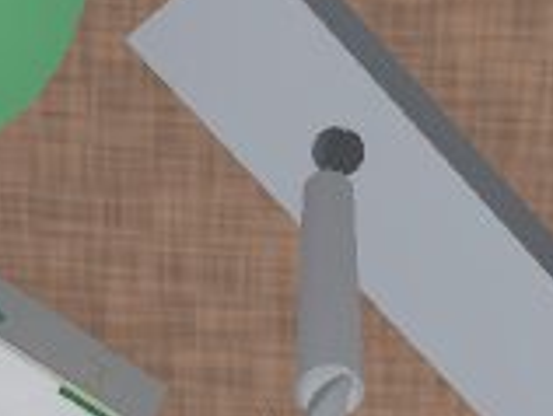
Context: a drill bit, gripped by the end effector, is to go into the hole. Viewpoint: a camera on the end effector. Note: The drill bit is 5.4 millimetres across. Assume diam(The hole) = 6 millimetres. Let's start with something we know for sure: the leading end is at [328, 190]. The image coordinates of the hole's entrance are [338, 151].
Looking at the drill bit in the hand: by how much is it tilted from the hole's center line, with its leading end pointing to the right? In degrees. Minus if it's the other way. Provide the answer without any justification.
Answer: -5.7
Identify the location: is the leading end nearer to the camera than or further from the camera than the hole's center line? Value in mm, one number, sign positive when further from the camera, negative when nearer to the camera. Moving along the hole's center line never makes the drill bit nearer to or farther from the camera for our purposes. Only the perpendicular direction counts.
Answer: 1.5
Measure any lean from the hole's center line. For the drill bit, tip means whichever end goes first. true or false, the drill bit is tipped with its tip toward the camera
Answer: true
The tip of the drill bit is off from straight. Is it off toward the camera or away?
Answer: toward
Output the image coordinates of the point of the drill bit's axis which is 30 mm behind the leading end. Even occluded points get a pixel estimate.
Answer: [329, 362]
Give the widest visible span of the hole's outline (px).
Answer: 53 px
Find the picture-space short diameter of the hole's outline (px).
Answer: 50 px
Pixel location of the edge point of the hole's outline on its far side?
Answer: [333, 176]
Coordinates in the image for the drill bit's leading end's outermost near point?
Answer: [332, 172]
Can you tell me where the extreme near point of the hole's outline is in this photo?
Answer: [343, 126]
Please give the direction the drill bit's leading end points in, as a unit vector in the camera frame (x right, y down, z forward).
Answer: [-0.07, -0.39, 0.92]
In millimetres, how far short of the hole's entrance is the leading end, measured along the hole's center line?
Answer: 9.3 mm
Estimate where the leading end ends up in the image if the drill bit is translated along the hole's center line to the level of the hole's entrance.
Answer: [333, 163]
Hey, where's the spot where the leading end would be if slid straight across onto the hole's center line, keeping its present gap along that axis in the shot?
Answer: [332, 177]
